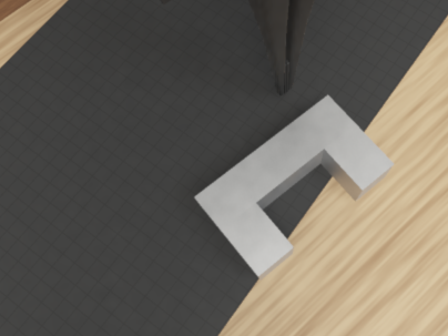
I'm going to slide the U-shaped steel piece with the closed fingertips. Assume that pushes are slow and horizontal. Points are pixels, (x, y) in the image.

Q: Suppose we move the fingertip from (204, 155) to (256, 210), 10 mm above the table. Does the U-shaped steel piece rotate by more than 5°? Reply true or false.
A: true
